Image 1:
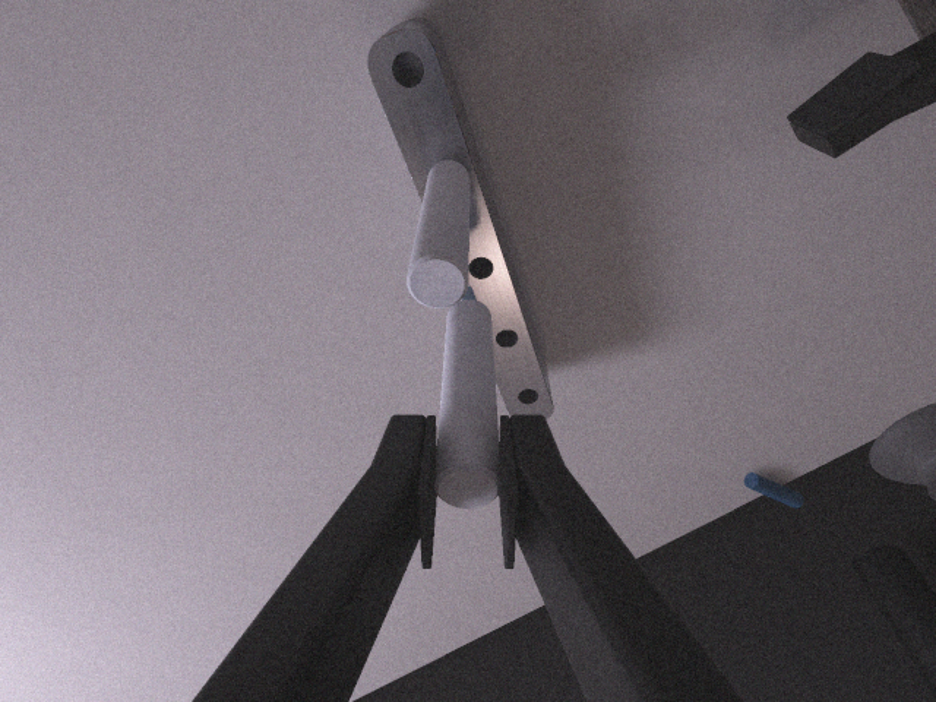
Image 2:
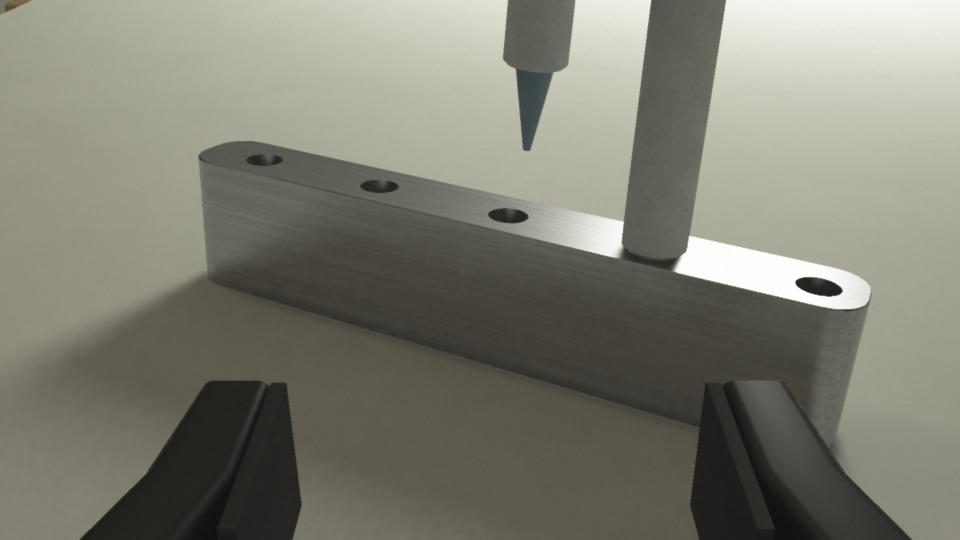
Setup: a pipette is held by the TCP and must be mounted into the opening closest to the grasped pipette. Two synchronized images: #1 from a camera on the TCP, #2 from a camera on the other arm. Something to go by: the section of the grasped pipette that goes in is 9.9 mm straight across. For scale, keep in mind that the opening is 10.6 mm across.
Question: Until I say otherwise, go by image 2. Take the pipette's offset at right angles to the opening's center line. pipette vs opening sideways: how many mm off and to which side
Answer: 4 mm, right
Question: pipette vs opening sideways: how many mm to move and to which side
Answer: 4 mm, left
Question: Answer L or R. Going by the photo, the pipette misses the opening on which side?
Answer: R
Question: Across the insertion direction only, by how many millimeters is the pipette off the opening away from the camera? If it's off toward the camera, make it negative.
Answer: +3 mm
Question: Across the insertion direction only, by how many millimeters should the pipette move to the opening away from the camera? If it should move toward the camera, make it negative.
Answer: -3 mm
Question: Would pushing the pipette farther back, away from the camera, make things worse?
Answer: Yes
